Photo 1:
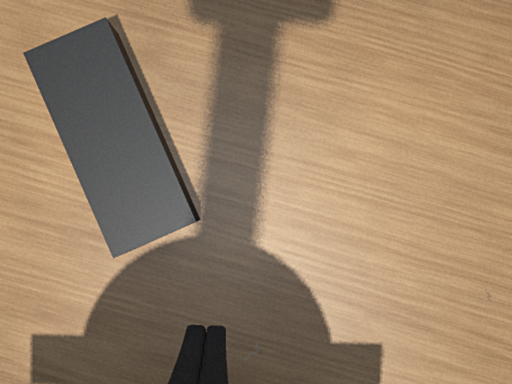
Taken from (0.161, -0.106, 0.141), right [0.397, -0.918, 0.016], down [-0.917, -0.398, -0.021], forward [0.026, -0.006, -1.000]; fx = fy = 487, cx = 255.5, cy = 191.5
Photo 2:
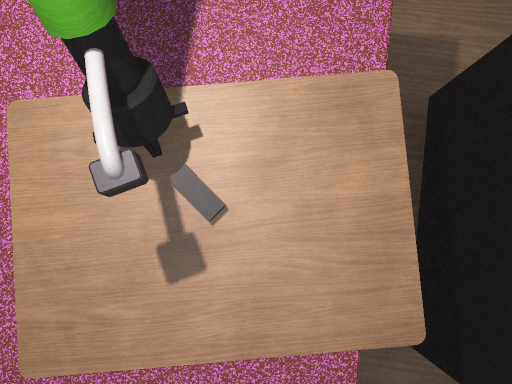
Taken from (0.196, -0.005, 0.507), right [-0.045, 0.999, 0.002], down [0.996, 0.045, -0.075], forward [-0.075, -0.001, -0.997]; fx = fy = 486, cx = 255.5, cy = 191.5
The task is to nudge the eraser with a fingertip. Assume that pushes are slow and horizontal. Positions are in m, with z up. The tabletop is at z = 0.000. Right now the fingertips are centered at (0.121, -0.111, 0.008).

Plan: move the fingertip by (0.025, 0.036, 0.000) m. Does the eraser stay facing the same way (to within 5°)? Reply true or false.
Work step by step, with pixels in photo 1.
The push goes from (206, 344) to (120, 207).
In photo 1, it goes mostly up.
The center of mass is at (116, 140).
The push's line passes left of the center of mass.
Pushing up, left of the center of mass, turns it clockwise.
Answer: false
